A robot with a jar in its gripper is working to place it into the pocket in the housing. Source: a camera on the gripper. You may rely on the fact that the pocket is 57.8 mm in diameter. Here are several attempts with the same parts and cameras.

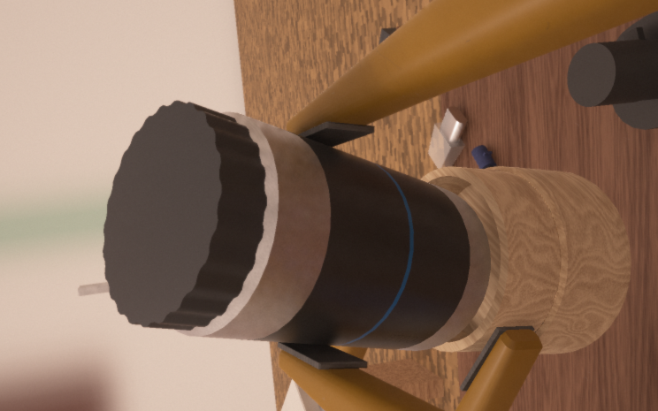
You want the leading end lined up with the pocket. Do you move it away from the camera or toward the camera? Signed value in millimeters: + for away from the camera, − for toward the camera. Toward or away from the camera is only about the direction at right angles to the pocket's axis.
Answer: +1.5
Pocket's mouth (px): (440, 258)
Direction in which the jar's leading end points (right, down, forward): [0.79, 0.16, 0.59]

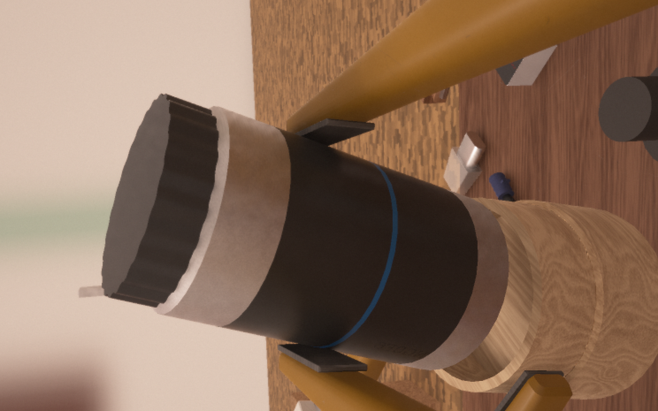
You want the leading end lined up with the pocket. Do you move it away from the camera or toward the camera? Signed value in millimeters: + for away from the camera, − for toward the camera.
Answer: +4.8
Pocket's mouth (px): (465, 292)
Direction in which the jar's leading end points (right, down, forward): [0.90, 0.25, 0.36]

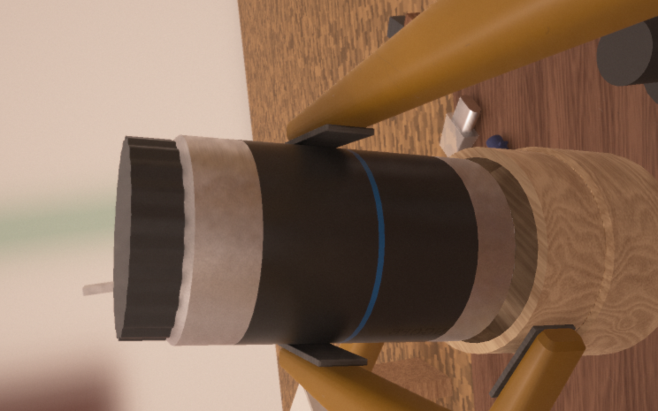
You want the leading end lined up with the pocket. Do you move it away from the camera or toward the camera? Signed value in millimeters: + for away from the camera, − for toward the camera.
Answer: -0.1
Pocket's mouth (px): (465, 249)
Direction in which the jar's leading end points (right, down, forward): [0.96, 0.04, 0.27]

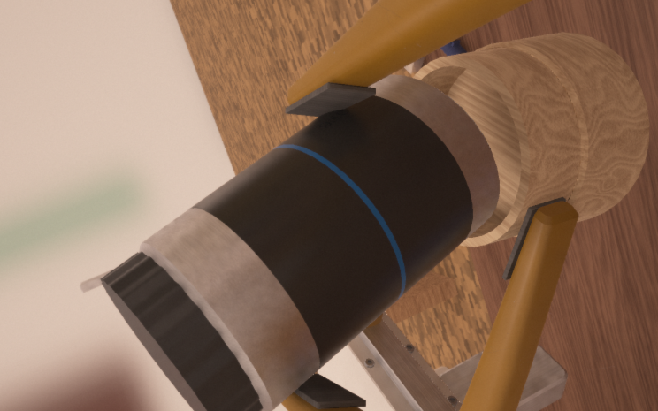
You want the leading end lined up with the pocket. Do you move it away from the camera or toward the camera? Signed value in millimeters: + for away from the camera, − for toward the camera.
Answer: +8.2
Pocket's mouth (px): (452, 154)
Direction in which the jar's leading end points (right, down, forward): [0.77, -0.57, 0.29]
